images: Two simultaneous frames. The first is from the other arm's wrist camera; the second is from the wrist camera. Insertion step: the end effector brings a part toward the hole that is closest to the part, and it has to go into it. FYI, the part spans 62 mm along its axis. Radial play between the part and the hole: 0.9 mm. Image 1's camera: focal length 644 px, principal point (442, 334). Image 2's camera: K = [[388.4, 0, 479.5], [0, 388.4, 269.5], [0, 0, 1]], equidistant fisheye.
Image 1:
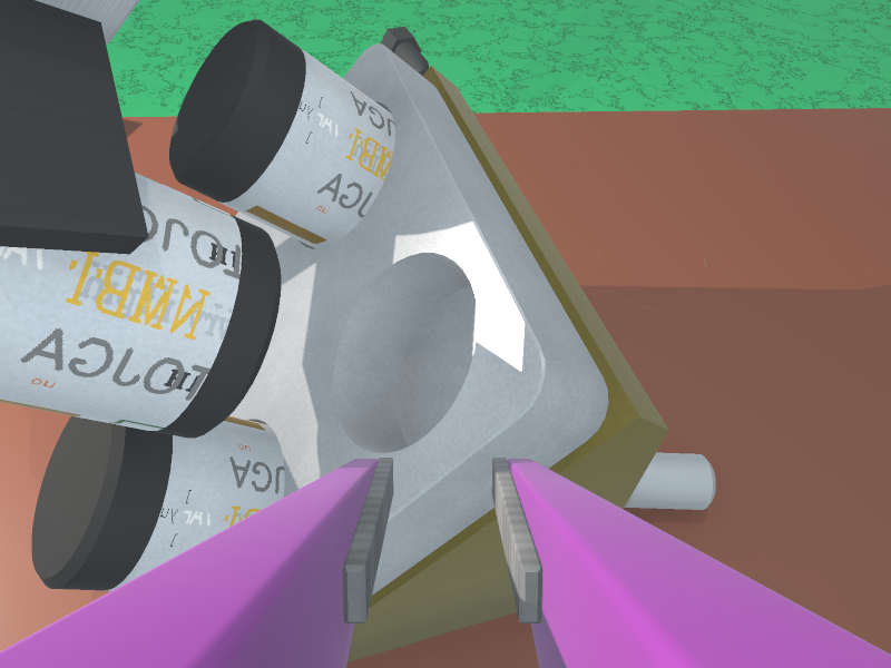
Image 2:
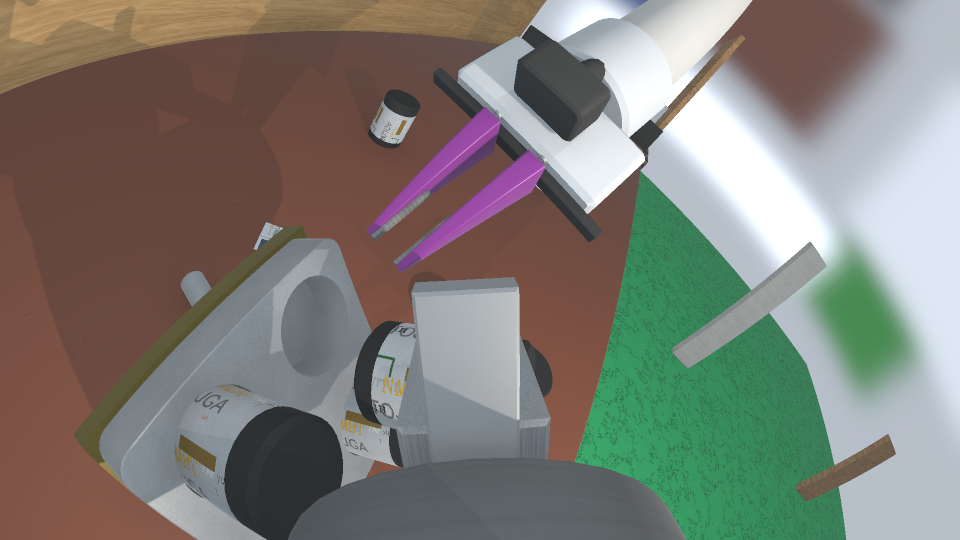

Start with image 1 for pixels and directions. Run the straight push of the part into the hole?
No. Tilt the part's rear end 2 degrees towards the camera, pivoting on its leading end. Shift the part 9 mm up in the image and 14 mm towards the camera. Then slide it straight in.

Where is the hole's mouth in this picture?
(398, 349)

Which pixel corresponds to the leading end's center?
(227, 331)

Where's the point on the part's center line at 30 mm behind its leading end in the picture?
(69, 282)

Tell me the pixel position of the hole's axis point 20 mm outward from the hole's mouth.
(326, 321)

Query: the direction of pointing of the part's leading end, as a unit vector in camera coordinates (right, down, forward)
[0.71, 0.29, 0.64]

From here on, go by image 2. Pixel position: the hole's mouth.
(317, 326)

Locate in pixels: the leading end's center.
(381, 371)

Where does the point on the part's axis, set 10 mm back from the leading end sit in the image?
(401, 375)

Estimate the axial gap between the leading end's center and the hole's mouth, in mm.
33 mm

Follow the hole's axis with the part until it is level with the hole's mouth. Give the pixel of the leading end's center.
(324, 359)

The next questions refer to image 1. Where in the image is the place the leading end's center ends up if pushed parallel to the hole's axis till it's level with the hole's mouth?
(349, 373)
